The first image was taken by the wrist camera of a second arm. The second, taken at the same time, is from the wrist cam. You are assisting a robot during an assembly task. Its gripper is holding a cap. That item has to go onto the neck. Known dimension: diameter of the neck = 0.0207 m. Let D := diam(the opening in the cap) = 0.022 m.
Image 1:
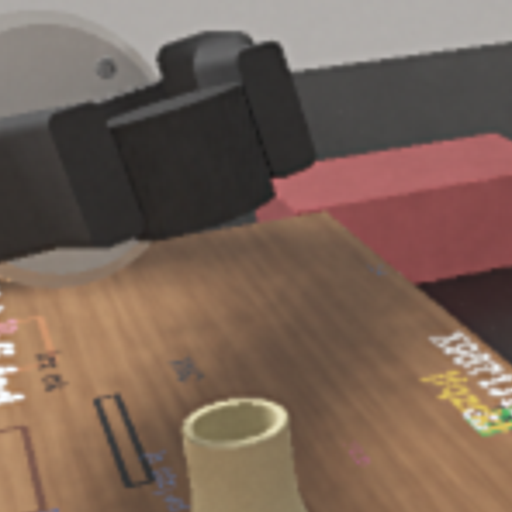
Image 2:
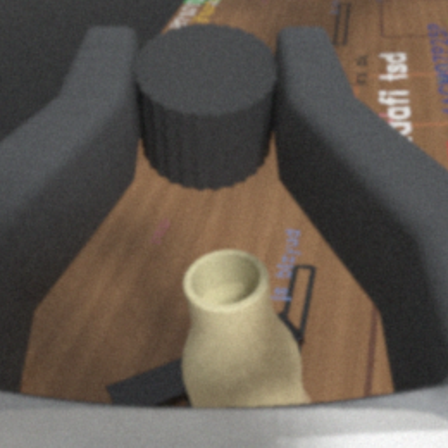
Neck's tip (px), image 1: [234, 421]
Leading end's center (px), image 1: [206, 216]
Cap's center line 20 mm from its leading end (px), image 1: [168, 108]
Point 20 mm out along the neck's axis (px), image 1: [221, 327]
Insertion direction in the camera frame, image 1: [0.07, 0.90, 0.42]
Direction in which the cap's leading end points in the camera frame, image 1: [0.28, 0.90, 0.33]
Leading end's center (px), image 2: [206, 140]
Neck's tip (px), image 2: [225, 278]
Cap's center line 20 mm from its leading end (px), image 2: [206, 67]
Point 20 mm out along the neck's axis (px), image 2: [216, 223]
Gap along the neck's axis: 42.5 mm
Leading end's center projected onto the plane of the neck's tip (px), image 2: [228, 273]
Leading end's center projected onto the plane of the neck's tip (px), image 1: [235, 425]
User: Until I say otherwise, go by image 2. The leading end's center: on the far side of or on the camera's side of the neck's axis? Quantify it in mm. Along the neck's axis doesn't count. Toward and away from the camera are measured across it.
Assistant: Far side, 1.6 mm
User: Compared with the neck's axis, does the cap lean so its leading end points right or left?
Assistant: Left
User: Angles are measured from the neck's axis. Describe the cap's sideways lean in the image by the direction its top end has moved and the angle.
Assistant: Right, 6°
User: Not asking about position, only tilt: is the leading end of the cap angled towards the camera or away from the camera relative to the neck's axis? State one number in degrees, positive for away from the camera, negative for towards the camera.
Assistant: 12
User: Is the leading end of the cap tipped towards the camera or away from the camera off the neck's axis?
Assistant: Away
